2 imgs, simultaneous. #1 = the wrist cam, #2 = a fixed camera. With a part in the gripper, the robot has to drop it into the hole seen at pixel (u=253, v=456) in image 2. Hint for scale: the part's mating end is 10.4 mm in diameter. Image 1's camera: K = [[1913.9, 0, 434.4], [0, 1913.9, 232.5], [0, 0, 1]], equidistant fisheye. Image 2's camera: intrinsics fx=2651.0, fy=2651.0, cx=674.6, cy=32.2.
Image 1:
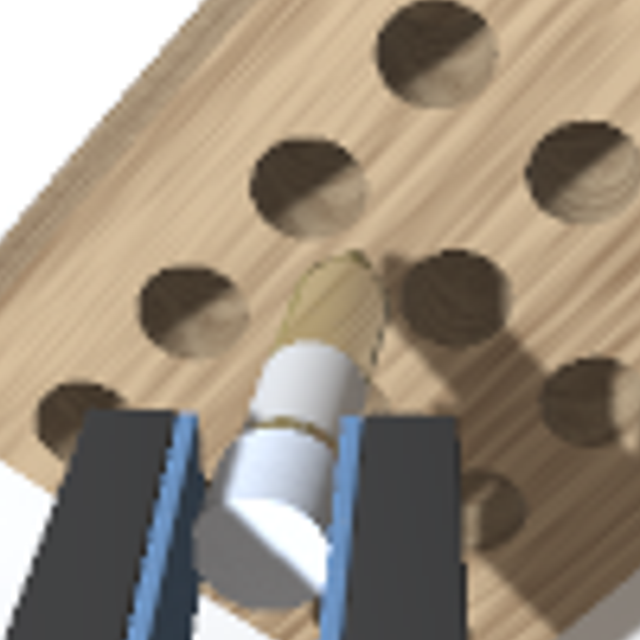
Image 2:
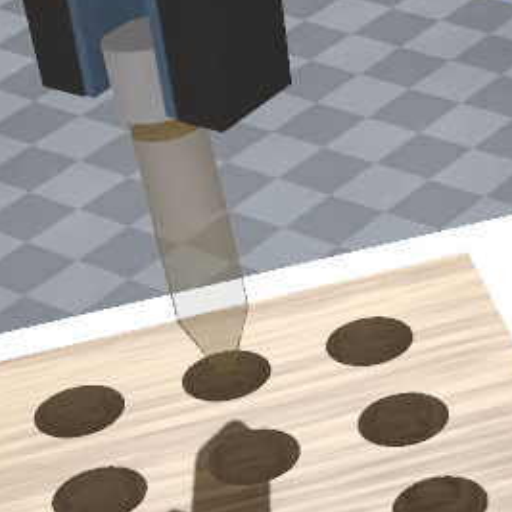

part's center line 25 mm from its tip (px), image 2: (189, 215)
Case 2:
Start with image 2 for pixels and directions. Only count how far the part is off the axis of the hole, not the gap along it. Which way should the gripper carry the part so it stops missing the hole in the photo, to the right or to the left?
It should carry it to the right.
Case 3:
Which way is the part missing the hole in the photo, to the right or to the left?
It's missing it to the left.
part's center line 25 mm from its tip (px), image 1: (316, 382)
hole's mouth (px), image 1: (456, 299)
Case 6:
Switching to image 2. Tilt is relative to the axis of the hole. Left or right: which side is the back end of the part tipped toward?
Left
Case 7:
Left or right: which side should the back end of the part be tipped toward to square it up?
Right
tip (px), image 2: (226, 367)
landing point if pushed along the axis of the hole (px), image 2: (232, 404)
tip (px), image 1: (355, 260)
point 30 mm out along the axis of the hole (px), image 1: (452, 453)
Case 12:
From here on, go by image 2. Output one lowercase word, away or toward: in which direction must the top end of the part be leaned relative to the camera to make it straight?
toward
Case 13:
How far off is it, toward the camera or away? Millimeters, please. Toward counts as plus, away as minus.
-14.0 mm
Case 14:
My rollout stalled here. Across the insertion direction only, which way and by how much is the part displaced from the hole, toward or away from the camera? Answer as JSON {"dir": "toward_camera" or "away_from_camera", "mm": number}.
{"dir": "away_from_camera", "mm": 14.0}
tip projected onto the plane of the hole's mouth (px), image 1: (358, 231)
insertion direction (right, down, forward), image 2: [0.07, 0.89, 0.46]
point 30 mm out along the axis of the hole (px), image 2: (222, 277)
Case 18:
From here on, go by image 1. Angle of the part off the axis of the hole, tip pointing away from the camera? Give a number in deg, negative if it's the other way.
+1
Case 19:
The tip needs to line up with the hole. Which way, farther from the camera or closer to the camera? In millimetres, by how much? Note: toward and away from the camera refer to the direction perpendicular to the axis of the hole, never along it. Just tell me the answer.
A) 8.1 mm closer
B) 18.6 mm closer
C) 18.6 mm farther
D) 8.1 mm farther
D
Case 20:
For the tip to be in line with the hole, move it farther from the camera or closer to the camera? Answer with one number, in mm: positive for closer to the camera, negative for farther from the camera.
-8.1
